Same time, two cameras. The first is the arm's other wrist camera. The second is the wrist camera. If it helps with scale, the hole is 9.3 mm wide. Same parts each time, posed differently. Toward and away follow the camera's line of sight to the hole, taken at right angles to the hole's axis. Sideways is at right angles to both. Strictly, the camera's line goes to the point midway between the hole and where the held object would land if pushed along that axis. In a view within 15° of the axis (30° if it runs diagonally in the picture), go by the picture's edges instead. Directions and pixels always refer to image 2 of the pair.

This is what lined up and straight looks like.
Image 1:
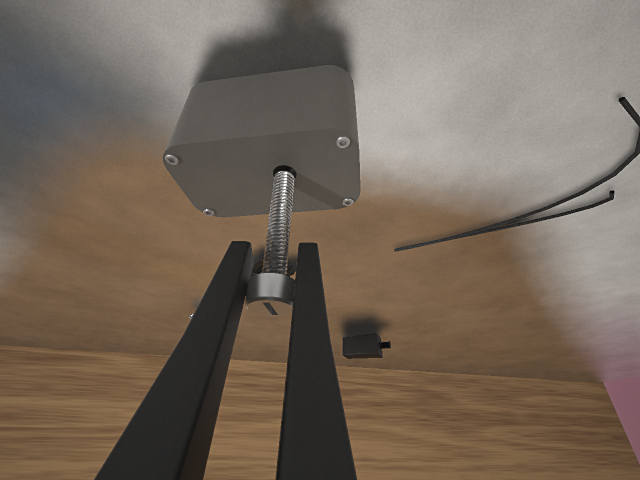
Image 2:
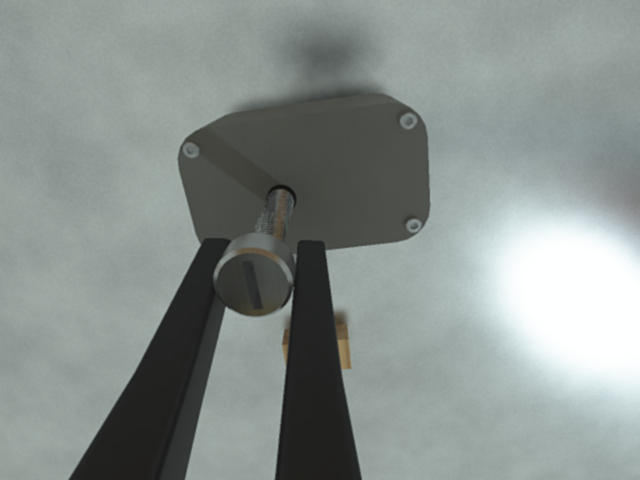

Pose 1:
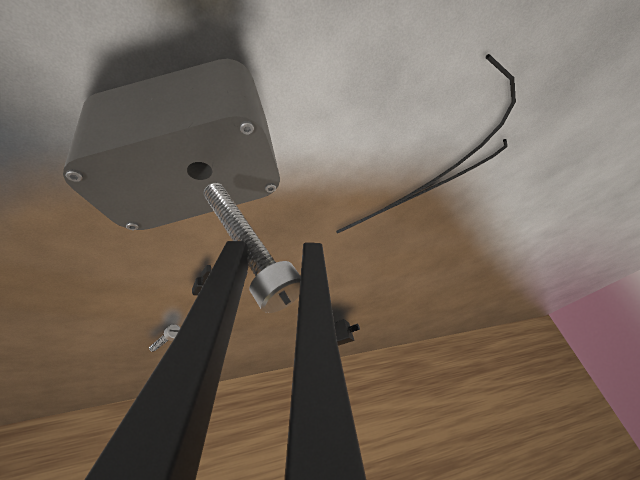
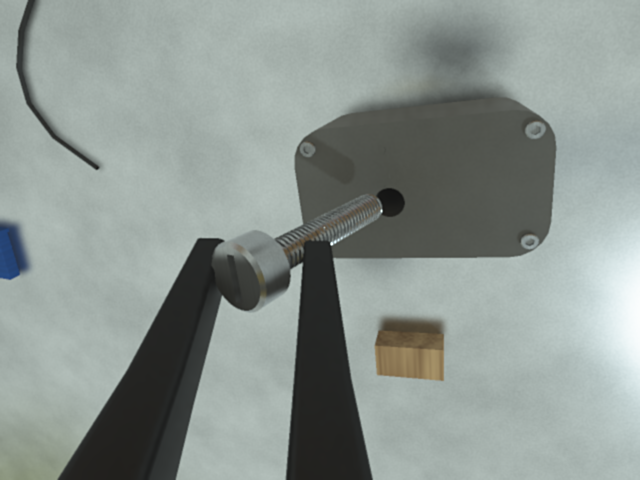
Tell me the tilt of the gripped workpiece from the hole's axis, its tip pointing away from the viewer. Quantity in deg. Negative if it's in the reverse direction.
-8
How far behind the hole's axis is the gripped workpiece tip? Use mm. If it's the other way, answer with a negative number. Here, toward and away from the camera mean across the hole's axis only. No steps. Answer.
0
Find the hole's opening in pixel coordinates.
[389, 202]
